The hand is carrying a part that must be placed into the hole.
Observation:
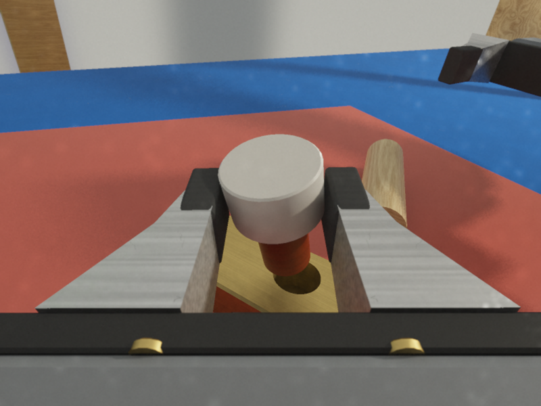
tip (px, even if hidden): (286, 257)
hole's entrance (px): (296, 275)
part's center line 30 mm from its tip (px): (274, 190)
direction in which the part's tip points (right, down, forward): [0.14, 0.70, 0.69]
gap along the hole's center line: 10 mm
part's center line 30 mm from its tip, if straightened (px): (299, 176)
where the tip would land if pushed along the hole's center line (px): (283, 278)
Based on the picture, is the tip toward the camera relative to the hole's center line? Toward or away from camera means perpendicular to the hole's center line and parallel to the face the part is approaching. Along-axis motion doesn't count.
yes
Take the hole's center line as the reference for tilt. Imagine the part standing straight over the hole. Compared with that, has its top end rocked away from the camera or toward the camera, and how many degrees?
Toward the camera, 13.6 degrees.
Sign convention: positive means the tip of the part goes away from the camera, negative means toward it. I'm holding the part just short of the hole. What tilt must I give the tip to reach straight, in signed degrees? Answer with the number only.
-13.6
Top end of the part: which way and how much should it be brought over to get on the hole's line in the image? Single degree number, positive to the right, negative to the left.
10.7°
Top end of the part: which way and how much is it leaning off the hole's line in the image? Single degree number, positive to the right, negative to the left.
-10.7°
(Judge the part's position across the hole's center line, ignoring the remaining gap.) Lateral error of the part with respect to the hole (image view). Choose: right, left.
Left
